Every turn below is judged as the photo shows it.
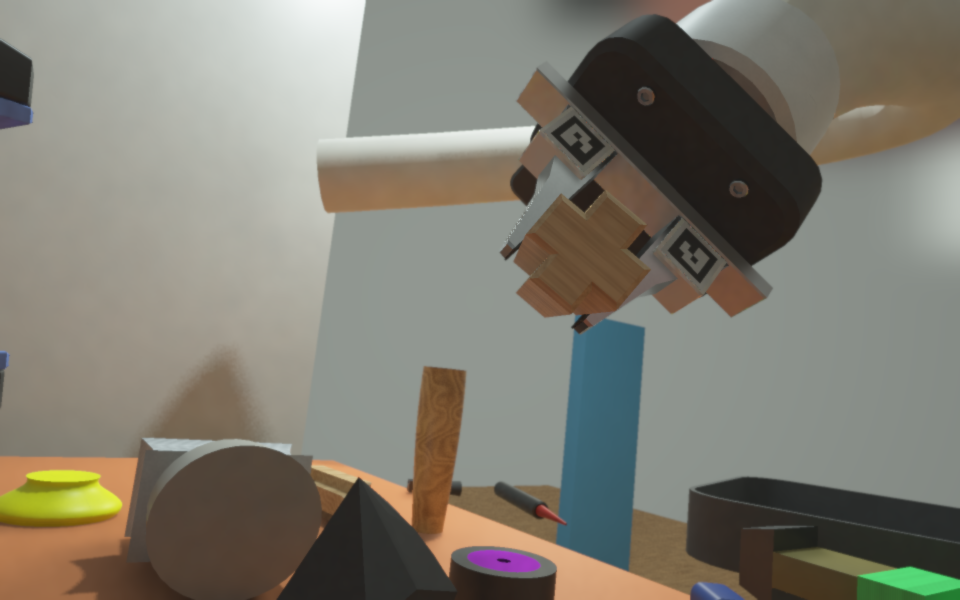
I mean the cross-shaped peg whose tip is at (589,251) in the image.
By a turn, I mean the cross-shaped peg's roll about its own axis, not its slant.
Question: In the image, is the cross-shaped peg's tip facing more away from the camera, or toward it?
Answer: toward
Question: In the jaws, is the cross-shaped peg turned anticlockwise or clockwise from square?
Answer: anticlockwise
